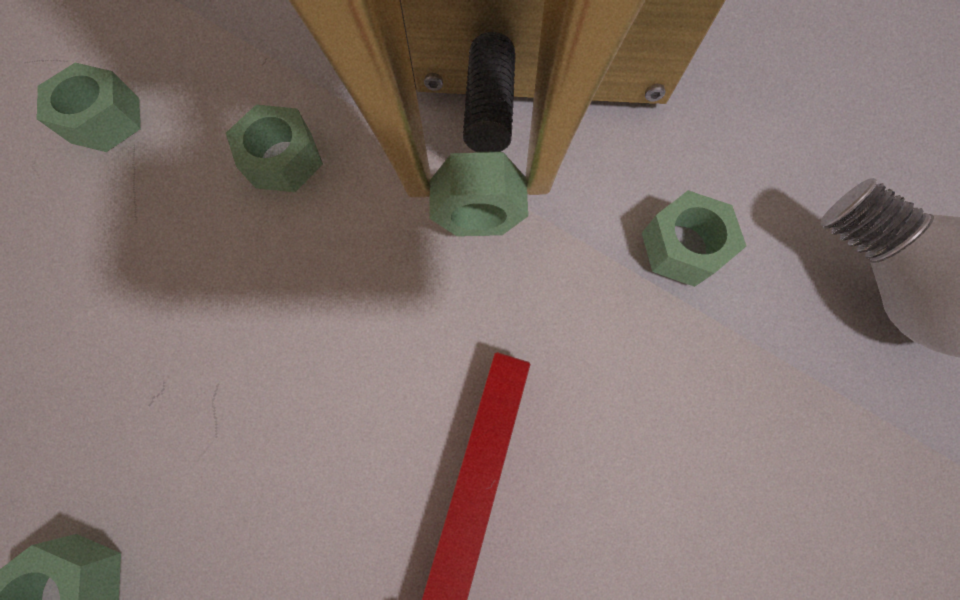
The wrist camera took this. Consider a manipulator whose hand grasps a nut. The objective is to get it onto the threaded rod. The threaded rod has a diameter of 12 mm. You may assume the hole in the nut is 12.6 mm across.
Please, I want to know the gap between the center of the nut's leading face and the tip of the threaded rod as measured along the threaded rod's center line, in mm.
10.3
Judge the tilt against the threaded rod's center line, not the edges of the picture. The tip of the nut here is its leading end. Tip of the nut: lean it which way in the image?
Right
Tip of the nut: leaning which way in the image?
Left
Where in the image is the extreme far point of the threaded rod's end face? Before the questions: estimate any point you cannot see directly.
(486, 154)
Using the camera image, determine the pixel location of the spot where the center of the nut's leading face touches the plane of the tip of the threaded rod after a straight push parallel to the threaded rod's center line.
(480, 139)
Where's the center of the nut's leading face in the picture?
(478, 177)
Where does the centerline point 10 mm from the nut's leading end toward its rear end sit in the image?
(478, 216)
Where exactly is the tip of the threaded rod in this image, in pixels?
(487, 140)
